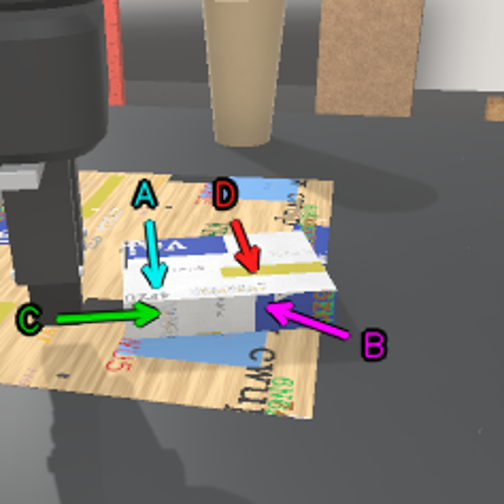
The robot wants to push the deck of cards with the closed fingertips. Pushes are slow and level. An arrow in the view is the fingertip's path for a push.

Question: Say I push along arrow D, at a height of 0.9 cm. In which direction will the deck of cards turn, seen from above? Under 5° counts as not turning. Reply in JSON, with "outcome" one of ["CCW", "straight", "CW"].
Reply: {"outcome": "CW"}
